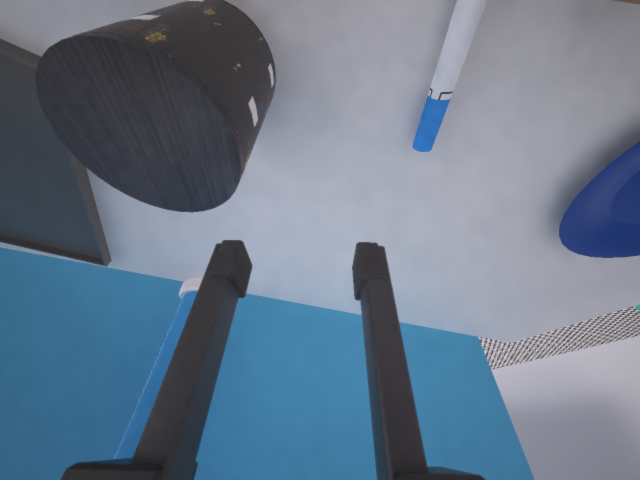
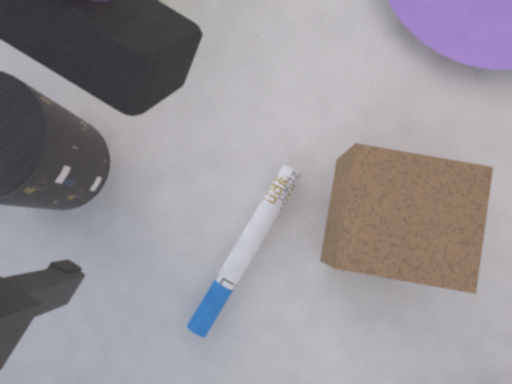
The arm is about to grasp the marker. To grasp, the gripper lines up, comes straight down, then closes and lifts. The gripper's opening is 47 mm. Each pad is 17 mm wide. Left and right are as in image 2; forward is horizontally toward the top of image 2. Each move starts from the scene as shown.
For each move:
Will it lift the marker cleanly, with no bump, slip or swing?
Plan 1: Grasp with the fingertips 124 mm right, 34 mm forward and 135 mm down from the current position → Yes
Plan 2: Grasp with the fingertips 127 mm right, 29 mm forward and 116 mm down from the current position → No
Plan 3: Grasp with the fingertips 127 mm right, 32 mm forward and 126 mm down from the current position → No
